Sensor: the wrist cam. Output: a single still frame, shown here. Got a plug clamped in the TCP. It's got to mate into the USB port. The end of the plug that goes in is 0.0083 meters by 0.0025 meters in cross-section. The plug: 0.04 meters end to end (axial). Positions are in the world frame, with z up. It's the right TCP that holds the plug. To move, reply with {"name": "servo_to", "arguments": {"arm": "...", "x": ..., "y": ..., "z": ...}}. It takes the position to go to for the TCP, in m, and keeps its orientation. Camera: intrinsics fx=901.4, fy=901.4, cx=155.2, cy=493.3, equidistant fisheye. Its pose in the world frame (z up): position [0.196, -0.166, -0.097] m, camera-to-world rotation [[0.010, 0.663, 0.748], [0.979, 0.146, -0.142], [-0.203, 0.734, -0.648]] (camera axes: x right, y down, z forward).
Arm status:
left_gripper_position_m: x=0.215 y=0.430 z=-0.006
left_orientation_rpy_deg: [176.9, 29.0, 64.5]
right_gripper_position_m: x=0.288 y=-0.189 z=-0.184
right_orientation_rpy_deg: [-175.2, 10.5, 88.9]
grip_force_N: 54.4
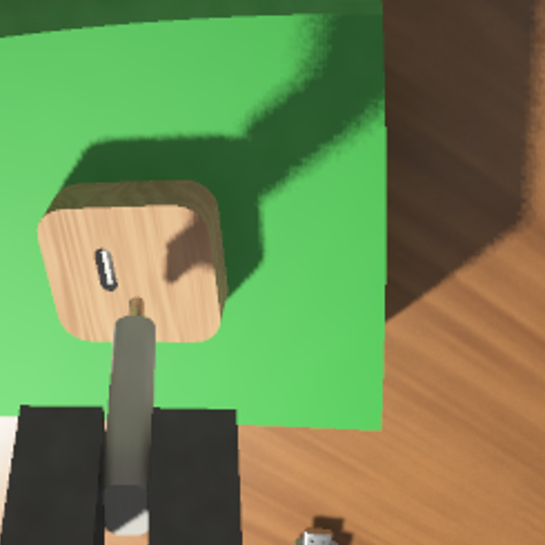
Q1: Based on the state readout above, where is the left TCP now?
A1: x=0.215 y=0.430 z=-0.006
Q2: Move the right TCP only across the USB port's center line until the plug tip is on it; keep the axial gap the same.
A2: {"name": "servo_to", "arguments": {"arm": "right", "x": 0.284, "y": -0.196, "z": -0.184}}
